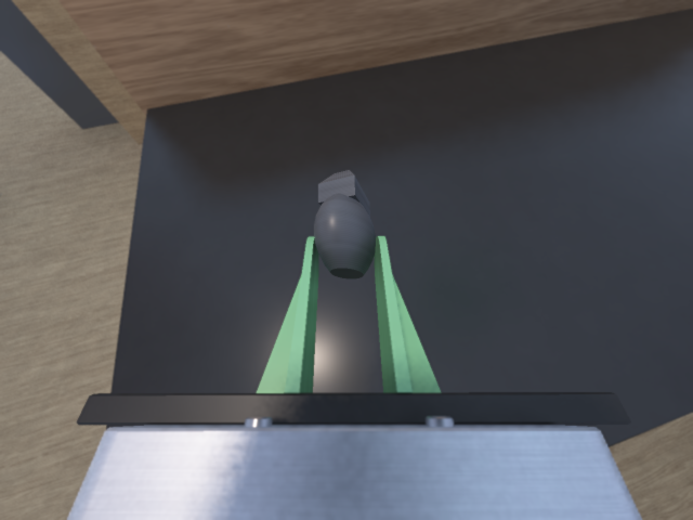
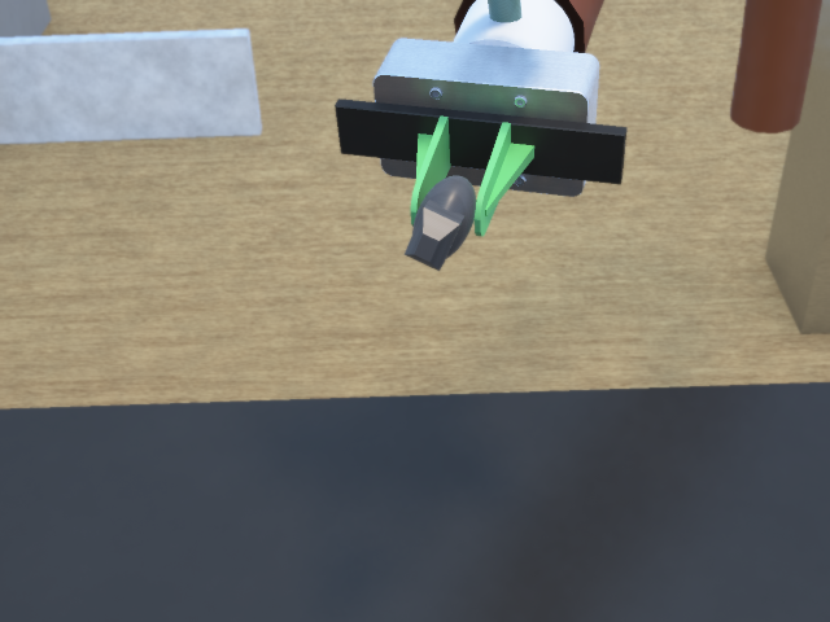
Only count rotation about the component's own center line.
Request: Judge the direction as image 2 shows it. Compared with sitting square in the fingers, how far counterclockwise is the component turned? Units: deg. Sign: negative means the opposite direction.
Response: -19.9

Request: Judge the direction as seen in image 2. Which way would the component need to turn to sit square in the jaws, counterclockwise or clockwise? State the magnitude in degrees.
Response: counterclockwise, 19.9 deg

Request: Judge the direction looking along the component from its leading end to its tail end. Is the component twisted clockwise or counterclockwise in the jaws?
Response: clockwise

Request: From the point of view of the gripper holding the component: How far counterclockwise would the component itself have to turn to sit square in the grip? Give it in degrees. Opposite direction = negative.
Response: -19.9
